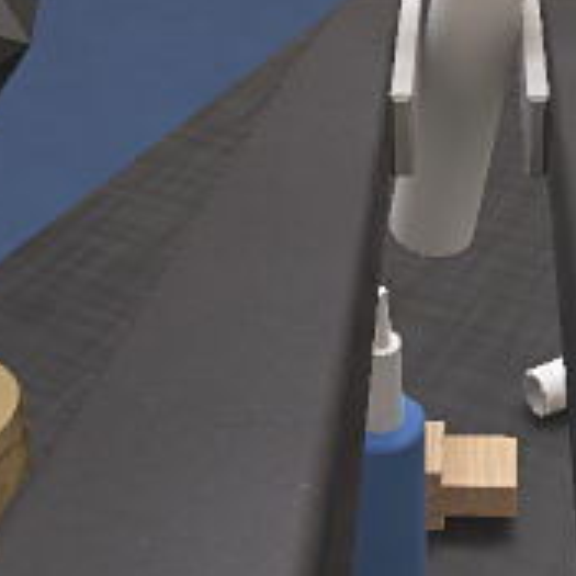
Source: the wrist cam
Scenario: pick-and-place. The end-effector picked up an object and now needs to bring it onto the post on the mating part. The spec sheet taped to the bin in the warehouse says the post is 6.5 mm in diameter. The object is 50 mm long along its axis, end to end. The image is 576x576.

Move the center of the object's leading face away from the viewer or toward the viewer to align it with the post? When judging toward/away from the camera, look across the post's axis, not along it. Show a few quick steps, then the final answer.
Lower end at (430, 228), post at (379, 289)
Gap along the axis ≈ 22.8 mm
Pushed straight on, it lands at (431, 381)
Its miss has a component of 92.2 px toward the viewer
Scale that way ≈ 4.56 px/mm
Offset = 92.2 / 4.56 = 20.2 mm
Answer: away
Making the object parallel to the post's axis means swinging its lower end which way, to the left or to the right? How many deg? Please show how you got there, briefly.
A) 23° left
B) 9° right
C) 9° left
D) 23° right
Lower end at (430, 228)
30 mm back along its center line: (472, 27)
If it were straight, that would be at (430, 7)
The difference has a component of 41.3 px to the right
At about 8.55 px/mm, that's 41.3 / 8.55 = 4.8 mm
Its tail end leans asin(4.8 / 30) = 9° that way, so its lower end points to the left
Answer: B
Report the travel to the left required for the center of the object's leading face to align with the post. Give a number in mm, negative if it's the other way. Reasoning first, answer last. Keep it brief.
Lower end at (430, 228), post at (379, 289)
Gap along the axis ≈ 22.8 mm
Pushed straight on, it lands at (431, 381)
Its miss has a component of 51.1 px to the right
Scale that way ≈ 7.33 px/mm
Offset = 51.1 / 7.33 = 7.0 mm
Answer: 7.0
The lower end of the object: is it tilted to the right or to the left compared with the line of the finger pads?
left
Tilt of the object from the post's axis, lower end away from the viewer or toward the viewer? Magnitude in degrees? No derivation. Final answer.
away, 8°
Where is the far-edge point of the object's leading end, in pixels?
(430, 200)
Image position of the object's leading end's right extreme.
(472, 233)
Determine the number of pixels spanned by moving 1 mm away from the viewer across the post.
4.2
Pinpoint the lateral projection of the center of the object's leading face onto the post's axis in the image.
(376, 148)
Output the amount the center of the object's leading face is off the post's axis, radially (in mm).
21.4 mm
